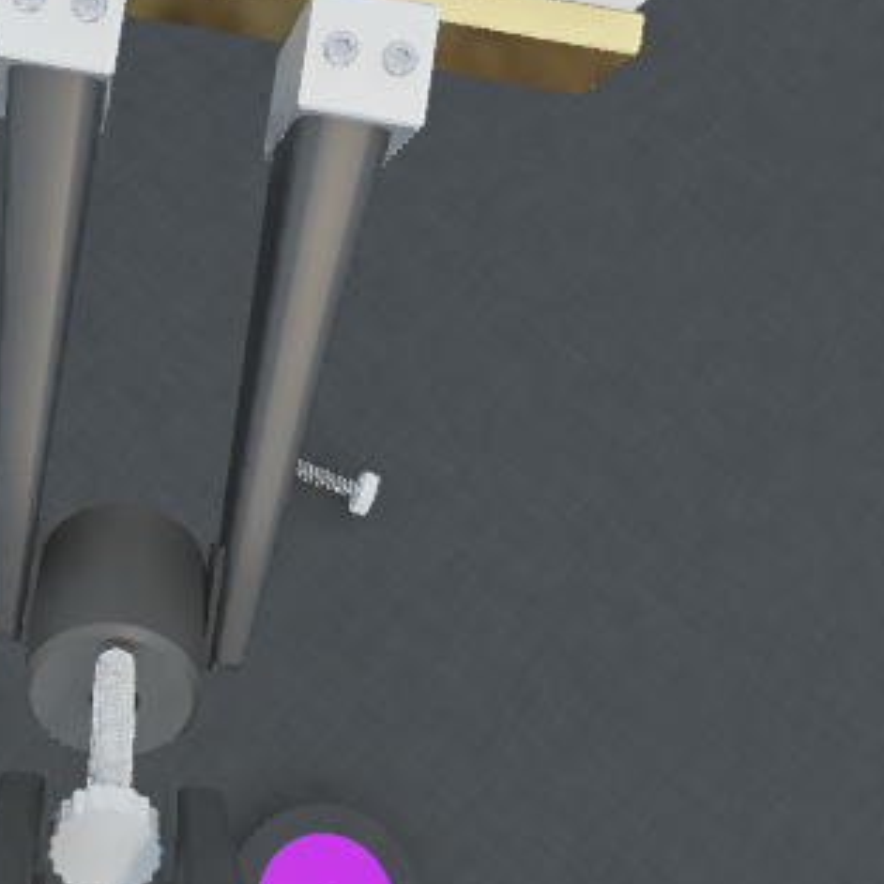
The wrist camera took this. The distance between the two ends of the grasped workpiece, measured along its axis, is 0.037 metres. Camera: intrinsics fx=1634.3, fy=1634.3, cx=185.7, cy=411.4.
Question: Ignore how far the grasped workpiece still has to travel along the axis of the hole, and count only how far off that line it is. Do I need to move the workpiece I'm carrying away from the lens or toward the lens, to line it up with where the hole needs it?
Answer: I need to move it away from the lens.
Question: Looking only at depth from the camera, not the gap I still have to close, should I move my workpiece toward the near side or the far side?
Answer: Toward the far side.
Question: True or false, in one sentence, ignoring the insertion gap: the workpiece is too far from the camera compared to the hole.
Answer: False, it is not too far from the camera.
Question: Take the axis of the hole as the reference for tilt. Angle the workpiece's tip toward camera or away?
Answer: toward
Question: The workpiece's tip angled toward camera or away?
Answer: away
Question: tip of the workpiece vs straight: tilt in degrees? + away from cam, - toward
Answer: +11°
